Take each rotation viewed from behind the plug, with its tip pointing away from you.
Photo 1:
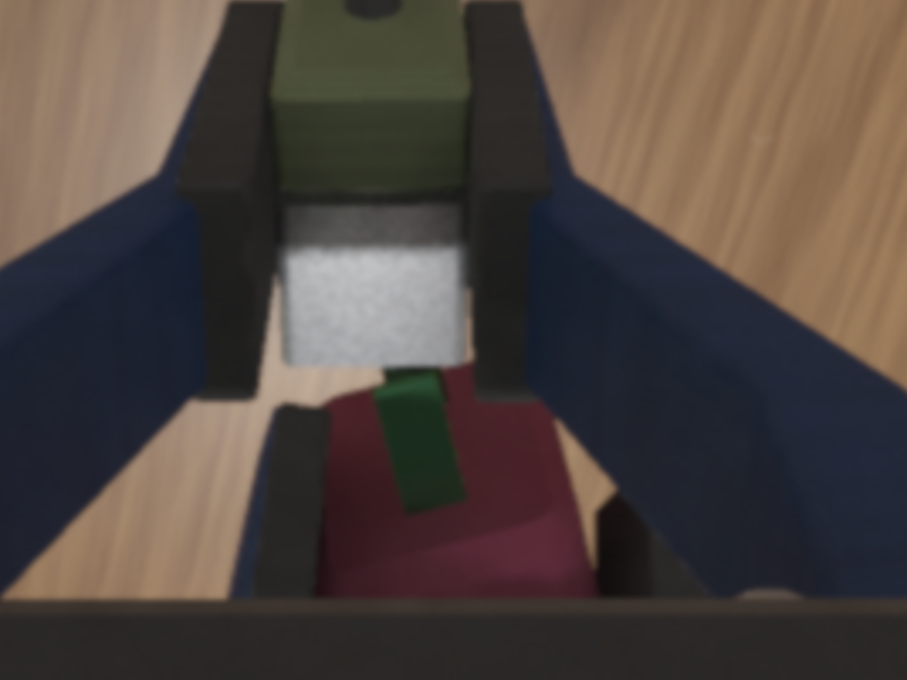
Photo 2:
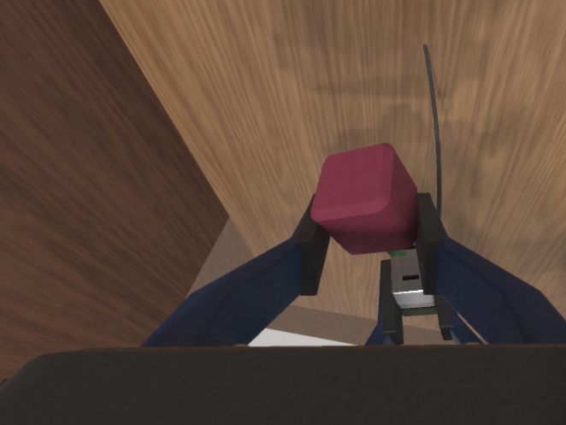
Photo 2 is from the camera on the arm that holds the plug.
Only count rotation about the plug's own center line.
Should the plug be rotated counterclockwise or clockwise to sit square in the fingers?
counterclockwise
